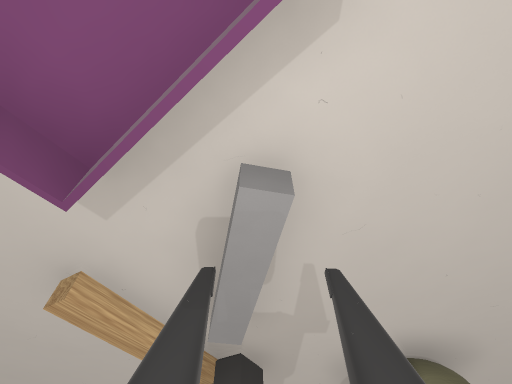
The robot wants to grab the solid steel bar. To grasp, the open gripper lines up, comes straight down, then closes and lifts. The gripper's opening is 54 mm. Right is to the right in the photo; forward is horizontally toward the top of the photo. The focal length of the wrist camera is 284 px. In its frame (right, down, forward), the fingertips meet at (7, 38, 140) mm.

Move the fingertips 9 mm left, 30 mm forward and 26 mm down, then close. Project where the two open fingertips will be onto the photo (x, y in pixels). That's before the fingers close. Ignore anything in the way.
(198, 189) and (305, 191)

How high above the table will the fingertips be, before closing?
11 mm

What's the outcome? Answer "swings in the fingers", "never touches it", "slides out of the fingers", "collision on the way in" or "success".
swings in the fingers

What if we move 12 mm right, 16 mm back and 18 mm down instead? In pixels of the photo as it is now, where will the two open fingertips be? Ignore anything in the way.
(243, 259) and (336, 261)

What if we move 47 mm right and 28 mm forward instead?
(318, 227) and (441, 229)

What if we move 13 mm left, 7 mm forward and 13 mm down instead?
(192, 239) and (296, 241)

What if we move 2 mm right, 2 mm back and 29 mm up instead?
(213, 328) and (342, 330)
